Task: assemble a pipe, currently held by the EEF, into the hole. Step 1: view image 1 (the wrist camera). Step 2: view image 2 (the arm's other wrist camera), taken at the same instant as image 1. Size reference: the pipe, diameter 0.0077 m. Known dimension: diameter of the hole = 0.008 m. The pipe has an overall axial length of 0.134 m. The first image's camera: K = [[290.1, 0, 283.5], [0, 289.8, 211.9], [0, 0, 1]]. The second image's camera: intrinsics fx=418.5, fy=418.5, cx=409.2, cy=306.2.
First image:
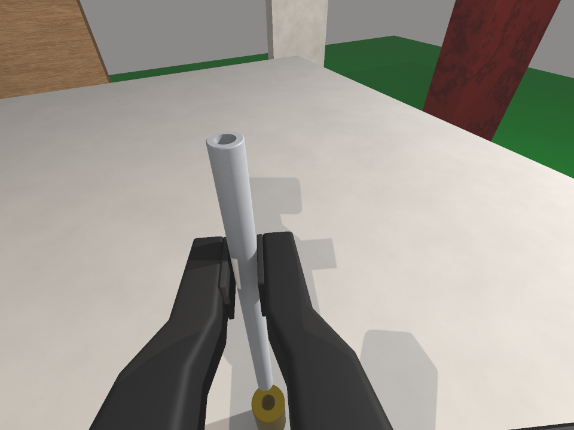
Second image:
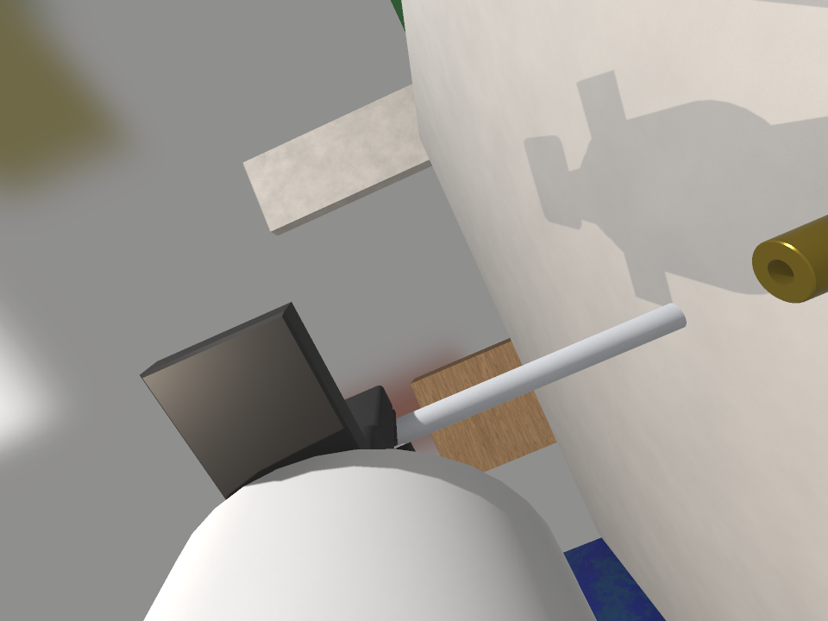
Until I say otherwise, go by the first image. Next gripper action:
It's lined up and straight, so slide it straight in.
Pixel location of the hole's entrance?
(268, 402)
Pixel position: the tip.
(265, 382)
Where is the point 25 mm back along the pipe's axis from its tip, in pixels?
(261, 362)
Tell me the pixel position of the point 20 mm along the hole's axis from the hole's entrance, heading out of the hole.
(266, 390)
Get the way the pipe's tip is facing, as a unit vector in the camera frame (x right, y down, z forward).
[0.02, 0.75, 0.66]
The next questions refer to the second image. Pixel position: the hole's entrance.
(780, 272)
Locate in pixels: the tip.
(676, 315)
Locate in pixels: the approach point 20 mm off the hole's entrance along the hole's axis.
(712, 300)
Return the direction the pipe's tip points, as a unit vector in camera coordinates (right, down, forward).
[0.92, -0.40, -0.05]
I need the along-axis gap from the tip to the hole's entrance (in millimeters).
30.8
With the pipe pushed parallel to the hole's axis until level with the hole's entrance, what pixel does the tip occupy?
(780, 271)
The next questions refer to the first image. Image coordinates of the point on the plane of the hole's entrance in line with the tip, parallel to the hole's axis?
(268, 402)
